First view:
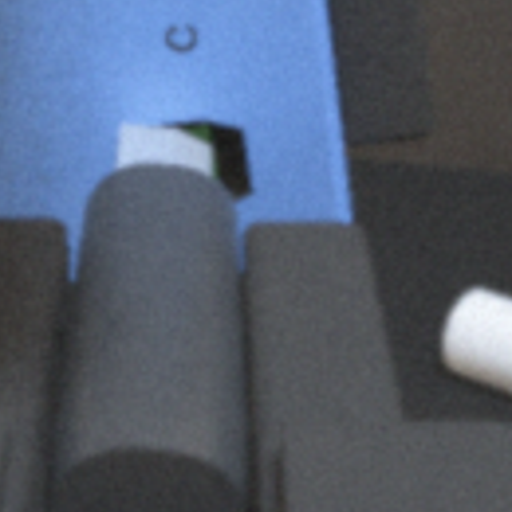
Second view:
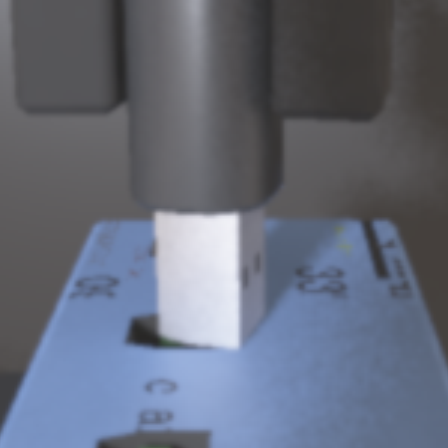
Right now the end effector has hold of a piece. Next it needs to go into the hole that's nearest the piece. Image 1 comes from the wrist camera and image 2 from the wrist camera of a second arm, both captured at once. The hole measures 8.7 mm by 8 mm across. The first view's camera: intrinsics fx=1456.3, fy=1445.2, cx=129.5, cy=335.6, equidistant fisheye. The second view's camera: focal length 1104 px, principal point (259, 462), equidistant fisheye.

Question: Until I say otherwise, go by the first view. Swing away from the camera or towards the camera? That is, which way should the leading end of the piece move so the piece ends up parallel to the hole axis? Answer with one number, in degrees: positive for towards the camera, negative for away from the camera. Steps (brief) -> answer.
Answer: If it were straight, the piece would be seen about 25° from end-on
It's seen about 25° from end-on
Its rear end leans 25 - 25 = 0°
So: 0
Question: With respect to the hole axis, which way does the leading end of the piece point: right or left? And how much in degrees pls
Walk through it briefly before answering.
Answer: Leading end at (161, 171)
30 mm back along its center line: (152, 370)
If it were straight, that would be at (152, 370)
The difference has a component of 0.0 px right
At about 15.62 px/mm, that's 0.0 / 15.62 = 0.0 mm
Its rear end leans asin(0.0 / 30) = 0° that way
So: 0°
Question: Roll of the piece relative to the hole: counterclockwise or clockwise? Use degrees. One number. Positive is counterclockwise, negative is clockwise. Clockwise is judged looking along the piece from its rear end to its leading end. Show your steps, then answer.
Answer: Across its leading end, its midline runs from (117, 166) to (205, 175)
Matched to the hole, that would run from (117, 177) to (205, 165)
So it's rolled about 15° clockwise
So: -15
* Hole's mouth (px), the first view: (200, 167)
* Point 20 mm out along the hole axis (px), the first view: (202, 288)
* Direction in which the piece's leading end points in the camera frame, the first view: [0.04, -0.53, 0.85]
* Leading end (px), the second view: (211, 329)
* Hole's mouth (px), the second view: (173, 329)
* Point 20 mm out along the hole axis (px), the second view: (166, 100)
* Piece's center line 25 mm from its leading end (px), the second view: (206, 37)
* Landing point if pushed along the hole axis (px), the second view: (211, 330)
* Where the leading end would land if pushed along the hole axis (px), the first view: (161, 170)
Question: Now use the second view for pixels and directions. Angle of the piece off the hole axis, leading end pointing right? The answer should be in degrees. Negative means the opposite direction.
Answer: 0
